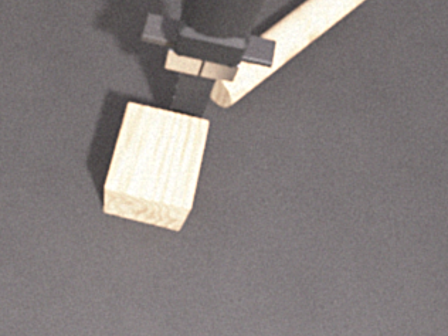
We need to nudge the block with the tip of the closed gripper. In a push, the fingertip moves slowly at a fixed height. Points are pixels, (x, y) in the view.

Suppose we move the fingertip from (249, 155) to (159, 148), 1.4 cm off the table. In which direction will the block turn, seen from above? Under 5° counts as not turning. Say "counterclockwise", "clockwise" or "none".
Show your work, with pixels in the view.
In the view, it goes mostly left.
The center of mass is at (154, 168). Projected to the push's height, it's at (152, 174).
The push's line passes above the center of mass.
Pushing left, above the center of mass, turns it counterclockwise.
Answer: counterclockwise
